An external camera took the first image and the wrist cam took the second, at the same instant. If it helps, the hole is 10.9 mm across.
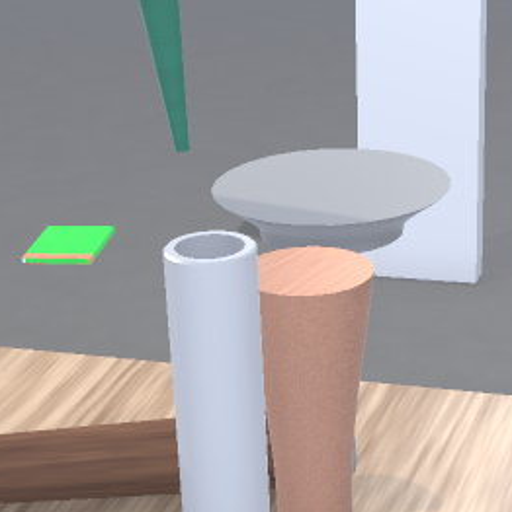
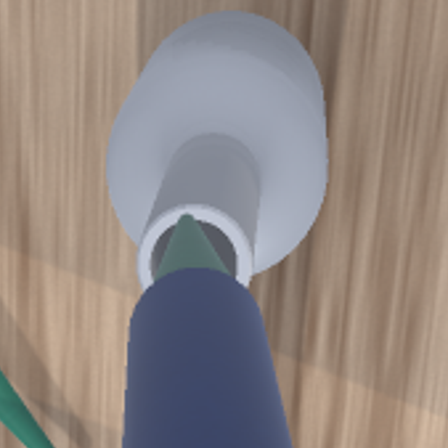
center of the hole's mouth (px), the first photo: (209, 246)
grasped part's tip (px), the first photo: (182, 149)
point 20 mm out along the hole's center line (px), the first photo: (201, 118)
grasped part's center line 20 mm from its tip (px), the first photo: (160, 10)
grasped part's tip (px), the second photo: (186, 222)
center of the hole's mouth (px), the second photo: (193, 265)
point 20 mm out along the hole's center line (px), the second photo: (183, 308)
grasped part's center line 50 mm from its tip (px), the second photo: (196, 339)
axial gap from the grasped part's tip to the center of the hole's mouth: 18.0 mm
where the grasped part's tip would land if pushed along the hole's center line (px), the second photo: (196, 189)
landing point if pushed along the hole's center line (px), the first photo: (190, 267)

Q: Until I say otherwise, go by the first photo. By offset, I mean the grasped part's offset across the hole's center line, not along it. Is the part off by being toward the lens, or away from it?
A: Toward the lens, 8.5 mm.

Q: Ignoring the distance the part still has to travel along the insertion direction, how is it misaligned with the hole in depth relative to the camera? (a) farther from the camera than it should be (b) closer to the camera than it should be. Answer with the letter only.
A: b

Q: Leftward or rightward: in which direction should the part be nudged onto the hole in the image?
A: Rightward

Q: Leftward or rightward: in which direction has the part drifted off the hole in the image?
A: Leftward

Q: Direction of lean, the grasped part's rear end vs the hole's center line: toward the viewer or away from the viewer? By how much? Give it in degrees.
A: 0 degrees

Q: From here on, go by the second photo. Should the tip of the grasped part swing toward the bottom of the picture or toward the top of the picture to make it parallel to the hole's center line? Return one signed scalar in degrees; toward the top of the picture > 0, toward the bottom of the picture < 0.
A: 2
